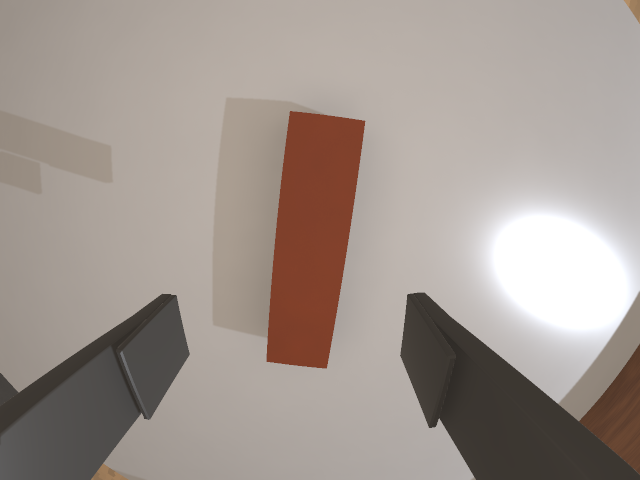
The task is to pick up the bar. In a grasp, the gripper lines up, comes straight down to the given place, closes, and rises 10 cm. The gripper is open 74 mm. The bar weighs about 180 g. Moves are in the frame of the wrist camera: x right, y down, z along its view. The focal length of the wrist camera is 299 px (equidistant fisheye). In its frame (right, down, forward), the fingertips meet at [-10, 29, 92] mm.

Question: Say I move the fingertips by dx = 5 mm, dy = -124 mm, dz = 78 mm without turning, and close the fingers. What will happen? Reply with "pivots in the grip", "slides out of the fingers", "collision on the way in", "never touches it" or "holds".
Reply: never touches it

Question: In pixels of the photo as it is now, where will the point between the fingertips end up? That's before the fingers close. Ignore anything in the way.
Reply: [311, 87]

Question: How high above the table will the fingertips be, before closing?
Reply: 9 mm
